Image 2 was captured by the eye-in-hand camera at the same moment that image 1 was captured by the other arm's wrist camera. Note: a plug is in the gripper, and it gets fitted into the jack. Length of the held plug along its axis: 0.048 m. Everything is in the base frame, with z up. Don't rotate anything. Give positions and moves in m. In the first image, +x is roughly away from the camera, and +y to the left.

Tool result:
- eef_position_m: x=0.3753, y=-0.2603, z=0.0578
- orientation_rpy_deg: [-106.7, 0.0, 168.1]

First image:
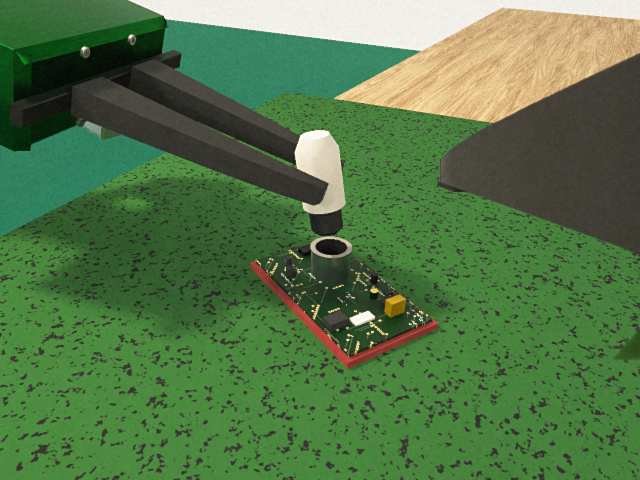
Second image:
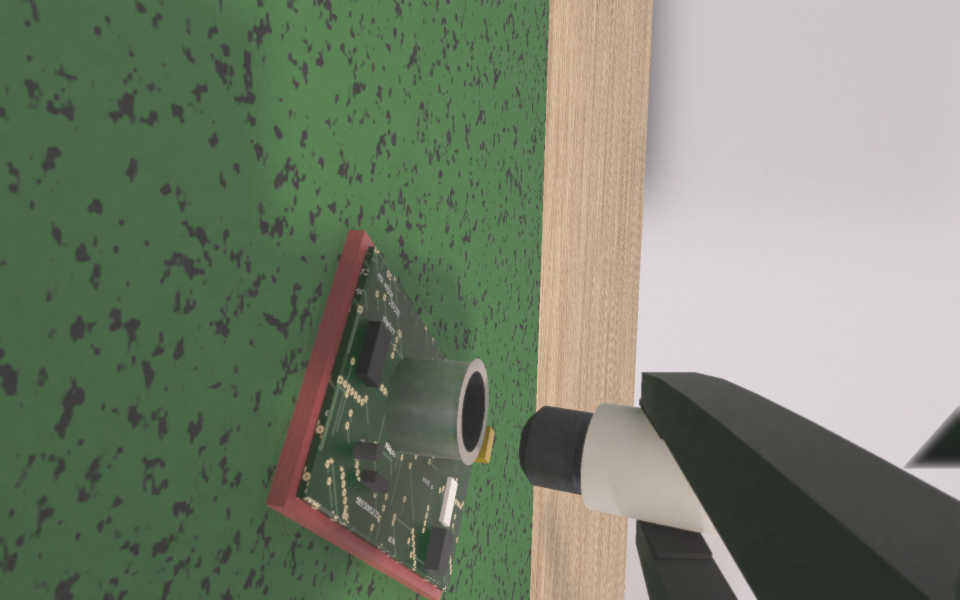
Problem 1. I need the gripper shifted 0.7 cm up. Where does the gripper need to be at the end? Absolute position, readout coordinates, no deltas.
x=0.3753, y=-0.2603, z=0.0648

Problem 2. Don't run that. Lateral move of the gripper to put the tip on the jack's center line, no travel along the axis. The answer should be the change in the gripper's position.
x=0.0051, y=-0.0016, z=0.0000
